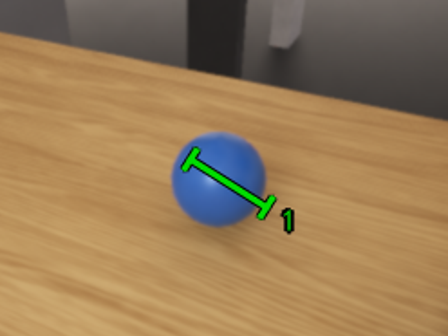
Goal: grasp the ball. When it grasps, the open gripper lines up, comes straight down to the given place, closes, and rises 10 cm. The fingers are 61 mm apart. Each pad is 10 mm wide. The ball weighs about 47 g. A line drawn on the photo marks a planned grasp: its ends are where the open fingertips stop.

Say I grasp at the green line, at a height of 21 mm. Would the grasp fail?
No
